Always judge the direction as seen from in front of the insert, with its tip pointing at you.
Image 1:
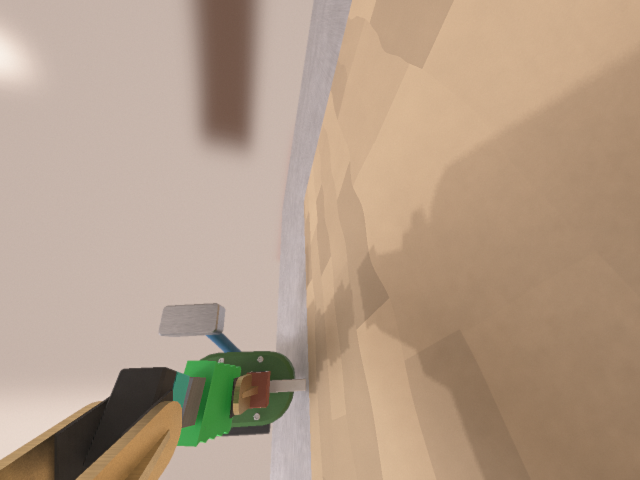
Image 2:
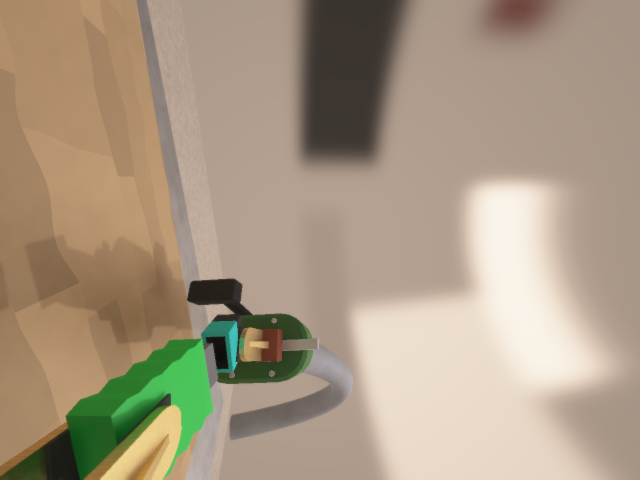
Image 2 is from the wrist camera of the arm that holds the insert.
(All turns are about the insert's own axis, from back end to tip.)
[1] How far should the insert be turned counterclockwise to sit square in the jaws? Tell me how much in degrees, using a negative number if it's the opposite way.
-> +4
